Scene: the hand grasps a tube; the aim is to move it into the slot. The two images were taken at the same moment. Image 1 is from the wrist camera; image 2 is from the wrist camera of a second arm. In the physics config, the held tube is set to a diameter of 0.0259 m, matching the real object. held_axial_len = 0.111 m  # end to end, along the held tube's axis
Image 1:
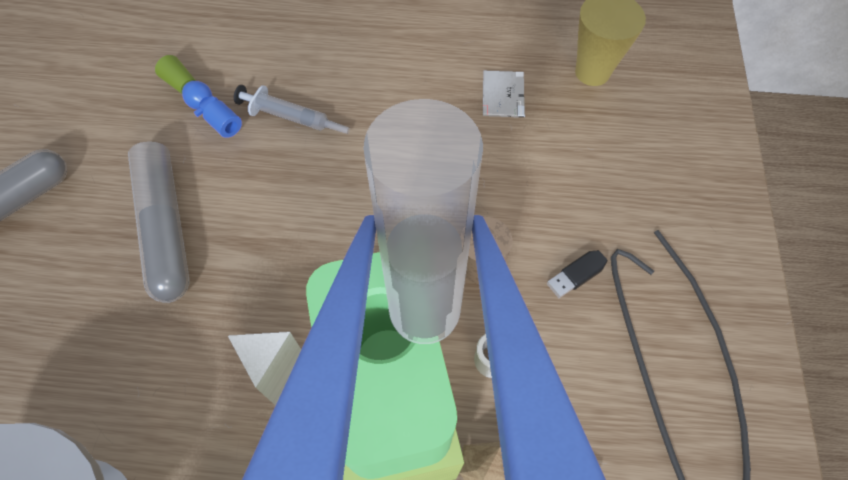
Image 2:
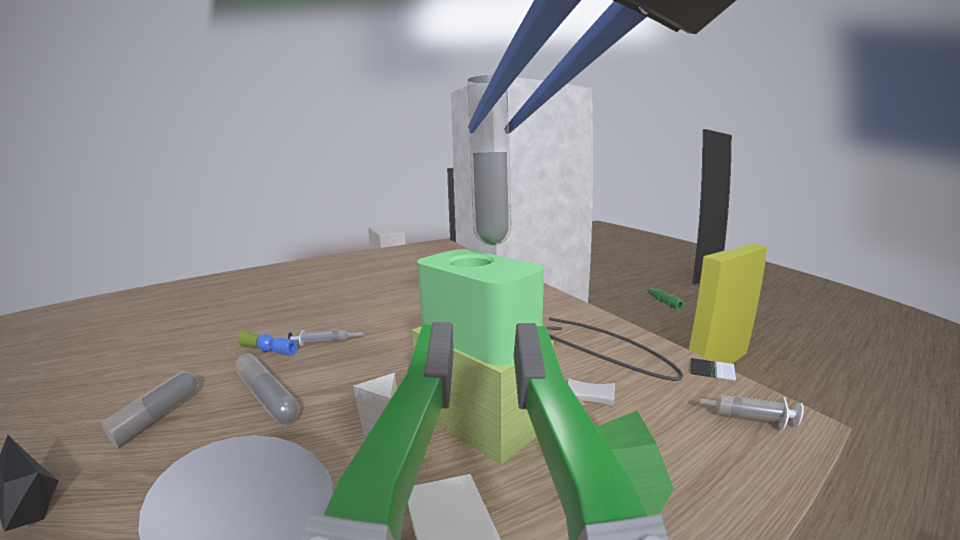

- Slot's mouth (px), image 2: (470, 260)
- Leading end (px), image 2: (492, 244)
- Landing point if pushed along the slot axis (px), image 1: (424, 326)

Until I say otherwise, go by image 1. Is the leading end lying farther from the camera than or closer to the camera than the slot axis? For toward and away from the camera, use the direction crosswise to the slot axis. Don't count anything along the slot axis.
Closer

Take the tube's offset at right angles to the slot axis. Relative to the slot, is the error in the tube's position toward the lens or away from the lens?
Toward the lens
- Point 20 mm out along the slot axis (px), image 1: (377, 306)
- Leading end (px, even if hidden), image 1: (424, 319)

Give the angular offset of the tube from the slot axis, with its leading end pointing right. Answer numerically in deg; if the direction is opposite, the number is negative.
0.1
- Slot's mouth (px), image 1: (380, 324)
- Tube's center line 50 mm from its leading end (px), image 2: (490, 170)
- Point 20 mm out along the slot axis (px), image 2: (469, 230)
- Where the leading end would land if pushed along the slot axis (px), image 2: (493, 256)

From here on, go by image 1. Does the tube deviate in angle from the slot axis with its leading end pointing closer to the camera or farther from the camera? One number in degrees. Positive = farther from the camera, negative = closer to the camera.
-0.7
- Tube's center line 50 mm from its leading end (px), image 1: (424, 264)

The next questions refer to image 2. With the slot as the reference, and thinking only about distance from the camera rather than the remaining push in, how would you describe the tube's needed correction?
Closer to the camera

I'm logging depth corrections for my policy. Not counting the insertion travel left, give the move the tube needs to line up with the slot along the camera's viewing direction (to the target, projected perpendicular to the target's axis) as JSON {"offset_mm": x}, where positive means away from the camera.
{"offset_mm": -8.5}
